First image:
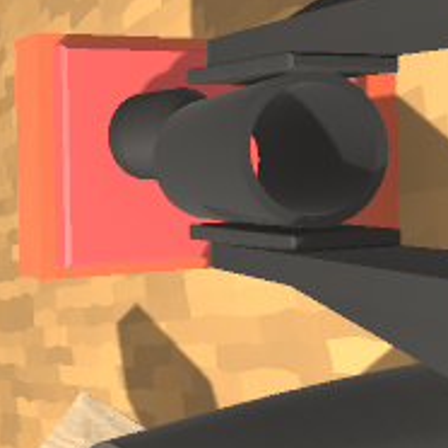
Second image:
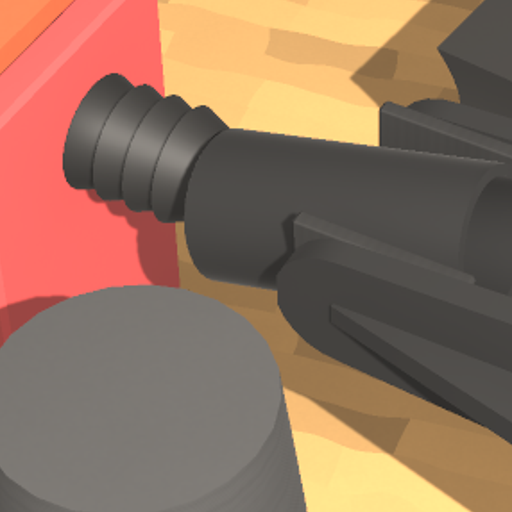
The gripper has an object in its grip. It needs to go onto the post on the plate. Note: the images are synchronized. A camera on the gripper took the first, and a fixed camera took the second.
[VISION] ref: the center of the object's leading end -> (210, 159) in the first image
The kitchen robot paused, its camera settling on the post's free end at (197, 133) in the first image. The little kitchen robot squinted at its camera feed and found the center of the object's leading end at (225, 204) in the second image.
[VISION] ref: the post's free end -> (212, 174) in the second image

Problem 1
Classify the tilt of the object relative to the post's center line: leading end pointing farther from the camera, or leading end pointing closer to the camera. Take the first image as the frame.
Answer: farther
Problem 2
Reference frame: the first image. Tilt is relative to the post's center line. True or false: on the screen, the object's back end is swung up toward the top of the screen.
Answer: True
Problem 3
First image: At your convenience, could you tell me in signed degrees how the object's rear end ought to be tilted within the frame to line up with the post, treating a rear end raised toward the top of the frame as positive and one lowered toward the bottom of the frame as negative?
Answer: -2°
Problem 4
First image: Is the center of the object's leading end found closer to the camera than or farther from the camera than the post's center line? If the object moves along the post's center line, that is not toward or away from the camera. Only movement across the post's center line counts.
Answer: closer
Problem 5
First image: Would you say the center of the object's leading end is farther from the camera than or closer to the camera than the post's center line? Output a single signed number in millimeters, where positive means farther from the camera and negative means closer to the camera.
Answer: -0.8
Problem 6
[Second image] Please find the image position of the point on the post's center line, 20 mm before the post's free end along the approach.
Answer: (340, 222)
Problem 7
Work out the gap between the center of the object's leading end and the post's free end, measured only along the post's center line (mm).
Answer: 4.9
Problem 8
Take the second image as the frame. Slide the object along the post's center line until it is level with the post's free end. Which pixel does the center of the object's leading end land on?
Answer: (194, 192)
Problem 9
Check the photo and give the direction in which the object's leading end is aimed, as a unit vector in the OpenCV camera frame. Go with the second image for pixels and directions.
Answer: [-0.91, -0.12, 0.40]
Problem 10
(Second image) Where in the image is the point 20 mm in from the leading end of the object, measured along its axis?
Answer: (355, 223)
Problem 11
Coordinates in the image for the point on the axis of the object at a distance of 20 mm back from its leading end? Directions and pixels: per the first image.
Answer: (254, 155)
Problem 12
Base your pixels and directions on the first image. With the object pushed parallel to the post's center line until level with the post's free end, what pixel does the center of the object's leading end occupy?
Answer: (194, 159)
